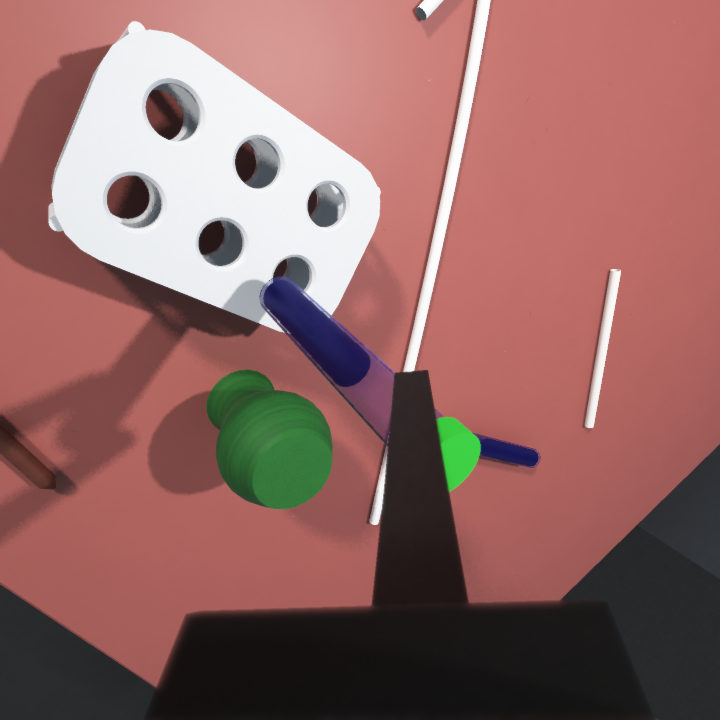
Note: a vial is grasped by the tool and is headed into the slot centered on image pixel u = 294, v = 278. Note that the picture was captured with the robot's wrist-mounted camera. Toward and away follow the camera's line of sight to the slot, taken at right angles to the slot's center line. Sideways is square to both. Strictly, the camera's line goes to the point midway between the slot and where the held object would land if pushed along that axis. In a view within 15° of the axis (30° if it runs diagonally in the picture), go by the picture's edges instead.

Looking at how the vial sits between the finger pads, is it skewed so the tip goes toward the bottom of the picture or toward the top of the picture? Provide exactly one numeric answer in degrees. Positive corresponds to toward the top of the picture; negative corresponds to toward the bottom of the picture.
9
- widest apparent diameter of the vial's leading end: 37 px
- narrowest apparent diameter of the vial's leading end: 31 px
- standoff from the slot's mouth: 0.0125 m
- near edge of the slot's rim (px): (277, 268)

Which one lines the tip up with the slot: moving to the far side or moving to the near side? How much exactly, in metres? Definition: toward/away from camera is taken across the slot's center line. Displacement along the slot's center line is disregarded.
far side, 0.0084 m

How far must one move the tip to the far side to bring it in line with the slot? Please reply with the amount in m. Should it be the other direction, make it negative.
0.0084

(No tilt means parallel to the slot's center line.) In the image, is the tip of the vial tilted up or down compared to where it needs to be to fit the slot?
up

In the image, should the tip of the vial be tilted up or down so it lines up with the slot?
down
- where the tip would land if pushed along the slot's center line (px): (266, 286)
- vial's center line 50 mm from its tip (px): (341, 357)
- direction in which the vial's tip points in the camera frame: [-0.50, -0.48, 0.72]
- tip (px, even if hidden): (277, 294)

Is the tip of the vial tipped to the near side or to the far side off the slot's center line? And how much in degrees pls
near side, 6°

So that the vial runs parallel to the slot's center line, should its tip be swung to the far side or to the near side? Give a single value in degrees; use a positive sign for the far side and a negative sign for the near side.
6
